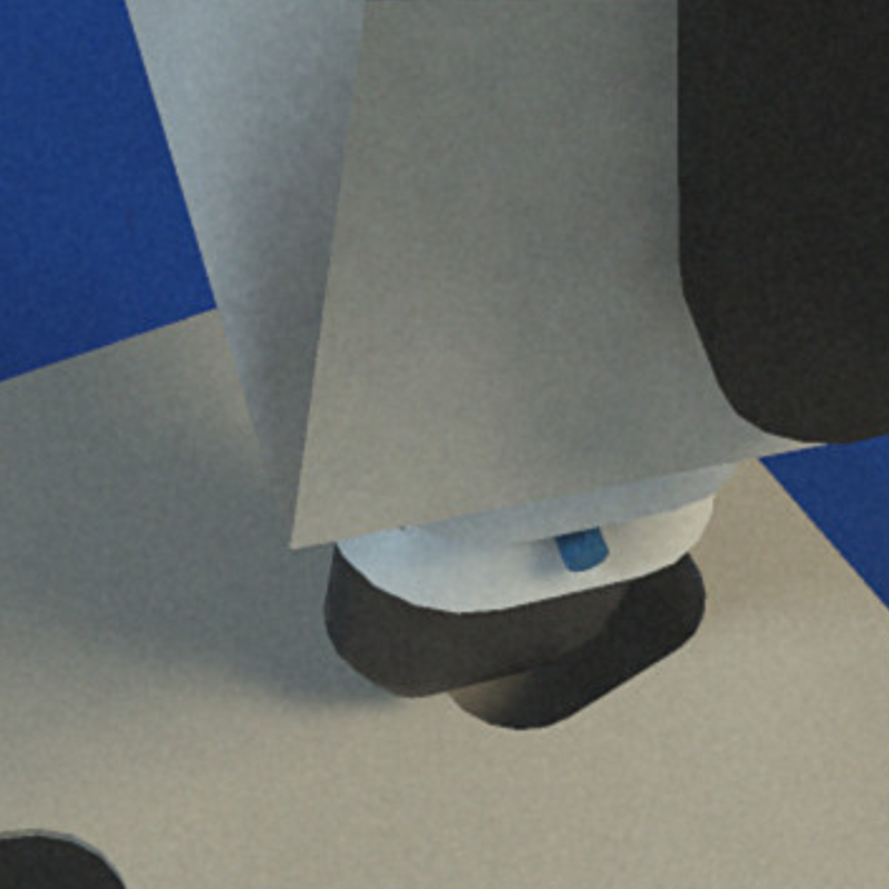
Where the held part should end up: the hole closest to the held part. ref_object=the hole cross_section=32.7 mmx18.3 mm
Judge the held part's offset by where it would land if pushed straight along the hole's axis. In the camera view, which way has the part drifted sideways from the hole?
To the left

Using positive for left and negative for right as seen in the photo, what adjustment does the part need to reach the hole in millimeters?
-10 mm

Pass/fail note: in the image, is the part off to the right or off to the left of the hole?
Off to the left

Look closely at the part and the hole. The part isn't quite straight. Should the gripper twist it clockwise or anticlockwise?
anticlockwise

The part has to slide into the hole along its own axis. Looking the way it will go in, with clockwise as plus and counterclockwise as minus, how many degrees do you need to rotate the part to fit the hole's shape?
-16°

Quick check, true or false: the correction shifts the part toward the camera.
False

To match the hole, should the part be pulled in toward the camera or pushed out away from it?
Pushed out

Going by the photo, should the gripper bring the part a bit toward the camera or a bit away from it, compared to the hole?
A bit away from the camera, 9 mm.
